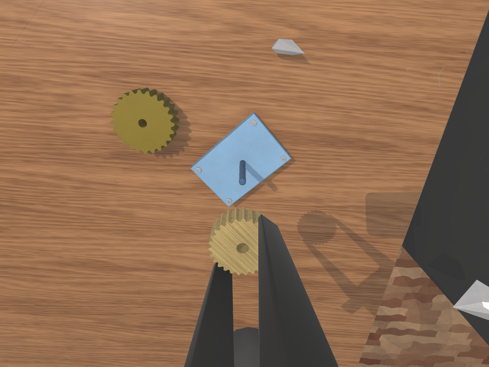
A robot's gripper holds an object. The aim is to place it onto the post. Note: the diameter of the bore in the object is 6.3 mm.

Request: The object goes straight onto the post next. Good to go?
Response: Yes. It's lined up and straight, so guide it straight on.
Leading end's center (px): (242, 234)
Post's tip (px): (242, 182)
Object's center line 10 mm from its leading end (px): (242, 246)
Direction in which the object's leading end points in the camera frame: [0.00, -0.41, 0.91]
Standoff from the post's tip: 71 mm
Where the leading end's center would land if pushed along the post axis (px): (242, 182)
